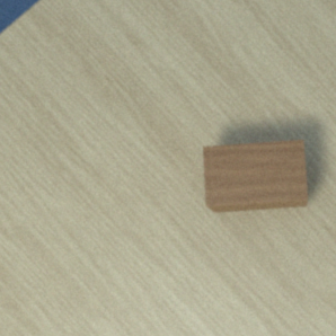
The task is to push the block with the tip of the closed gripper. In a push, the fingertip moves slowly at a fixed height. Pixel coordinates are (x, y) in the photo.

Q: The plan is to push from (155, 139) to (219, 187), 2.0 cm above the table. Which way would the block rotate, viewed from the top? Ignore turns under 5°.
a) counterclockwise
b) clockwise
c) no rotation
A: a

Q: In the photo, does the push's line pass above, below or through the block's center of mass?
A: Below it

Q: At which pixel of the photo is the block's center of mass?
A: (257, 177)

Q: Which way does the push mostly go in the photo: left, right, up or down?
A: right
